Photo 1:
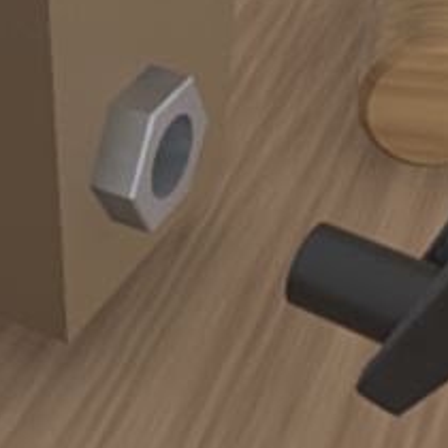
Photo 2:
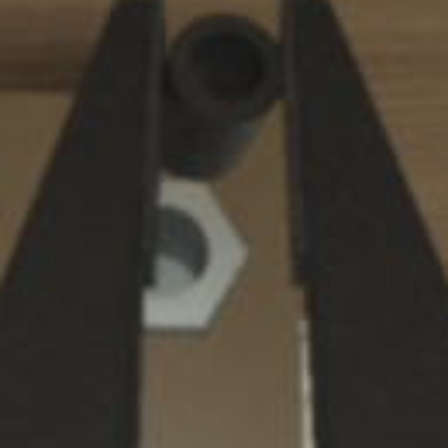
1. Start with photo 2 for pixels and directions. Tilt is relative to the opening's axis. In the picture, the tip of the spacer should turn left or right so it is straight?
right

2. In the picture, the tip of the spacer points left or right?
left

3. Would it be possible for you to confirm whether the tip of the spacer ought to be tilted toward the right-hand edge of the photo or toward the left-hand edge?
It ought to be tilted toward the right-hand edge.

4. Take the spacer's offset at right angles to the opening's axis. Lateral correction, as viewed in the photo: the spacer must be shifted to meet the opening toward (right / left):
Left

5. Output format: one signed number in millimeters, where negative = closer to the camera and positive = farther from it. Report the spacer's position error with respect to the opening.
7.8

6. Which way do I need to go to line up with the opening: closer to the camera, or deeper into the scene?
Closer to the camera.

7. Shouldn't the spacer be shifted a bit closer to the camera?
Yes
